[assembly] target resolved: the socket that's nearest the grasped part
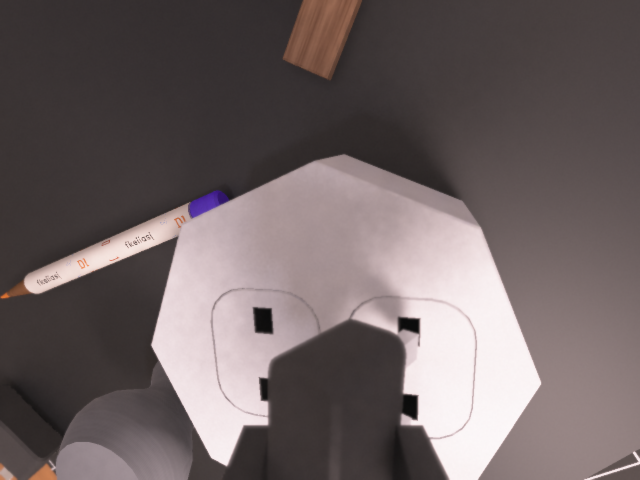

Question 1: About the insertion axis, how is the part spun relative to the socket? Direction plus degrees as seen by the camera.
CW 2°
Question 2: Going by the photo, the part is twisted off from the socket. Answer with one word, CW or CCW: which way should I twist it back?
CCW
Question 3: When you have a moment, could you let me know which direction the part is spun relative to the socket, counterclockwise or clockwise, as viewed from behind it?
Clockwise
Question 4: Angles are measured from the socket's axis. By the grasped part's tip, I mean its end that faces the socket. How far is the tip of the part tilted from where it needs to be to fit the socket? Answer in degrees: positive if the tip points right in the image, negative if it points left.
+25°
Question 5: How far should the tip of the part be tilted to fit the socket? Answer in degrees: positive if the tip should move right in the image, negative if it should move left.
-25°
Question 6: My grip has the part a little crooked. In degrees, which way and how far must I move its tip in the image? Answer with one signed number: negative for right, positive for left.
25°
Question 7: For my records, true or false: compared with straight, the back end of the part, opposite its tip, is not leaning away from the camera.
True
